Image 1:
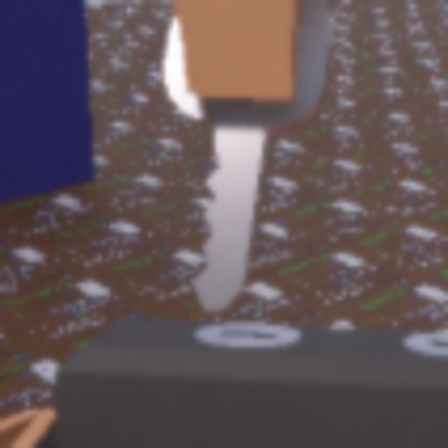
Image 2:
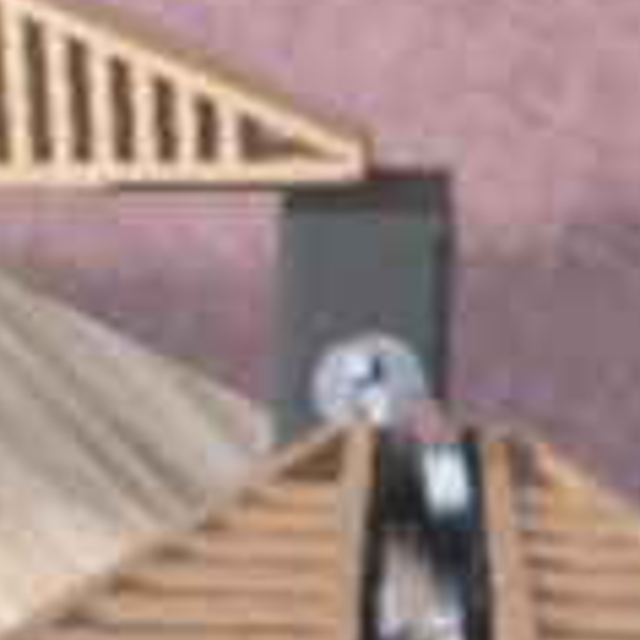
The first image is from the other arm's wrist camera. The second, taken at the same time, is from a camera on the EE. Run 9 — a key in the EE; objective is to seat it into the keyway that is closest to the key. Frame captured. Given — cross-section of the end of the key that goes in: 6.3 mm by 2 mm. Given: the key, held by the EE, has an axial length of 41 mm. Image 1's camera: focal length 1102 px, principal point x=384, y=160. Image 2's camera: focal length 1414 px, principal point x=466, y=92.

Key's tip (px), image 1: x=213, y=310
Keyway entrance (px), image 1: x=248, y=334
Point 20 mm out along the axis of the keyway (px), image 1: x=254, y=165
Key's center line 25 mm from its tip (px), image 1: x=243, y=102
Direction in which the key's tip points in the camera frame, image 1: [-0.11, 0.98, -0.18]
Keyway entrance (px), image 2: x=370, y=387
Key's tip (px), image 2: x=350, y=364
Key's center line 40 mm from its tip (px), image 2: x=445, y=568
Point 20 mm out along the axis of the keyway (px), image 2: x=363, y=464
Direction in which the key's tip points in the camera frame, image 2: [-0.27, -0.24, 0.93]
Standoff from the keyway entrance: 3 mm
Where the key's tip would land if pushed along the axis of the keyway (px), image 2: x=351, y=354
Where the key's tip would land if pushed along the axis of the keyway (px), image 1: x=212, y=337

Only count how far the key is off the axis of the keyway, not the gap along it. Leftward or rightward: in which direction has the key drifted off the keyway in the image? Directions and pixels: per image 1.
Leftward

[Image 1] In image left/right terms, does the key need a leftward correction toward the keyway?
No

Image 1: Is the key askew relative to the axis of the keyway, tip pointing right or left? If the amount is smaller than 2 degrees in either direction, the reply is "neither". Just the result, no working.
Left

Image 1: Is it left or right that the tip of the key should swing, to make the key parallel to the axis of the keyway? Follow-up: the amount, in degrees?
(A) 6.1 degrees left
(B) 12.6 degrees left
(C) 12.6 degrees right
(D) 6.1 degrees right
D

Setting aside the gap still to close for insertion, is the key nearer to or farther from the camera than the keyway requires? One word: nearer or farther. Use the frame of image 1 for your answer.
nearer

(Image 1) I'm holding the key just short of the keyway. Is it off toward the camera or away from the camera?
It's off toward the camera.

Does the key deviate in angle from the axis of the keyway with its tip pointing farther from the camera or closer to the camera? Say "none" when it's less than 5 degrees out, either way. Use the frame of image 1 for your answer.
Closer

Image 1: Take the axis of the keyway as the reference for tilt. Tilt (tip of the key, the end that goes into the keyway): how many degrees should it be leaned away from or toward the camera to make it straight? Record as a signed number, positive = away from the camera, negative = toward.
13.4°
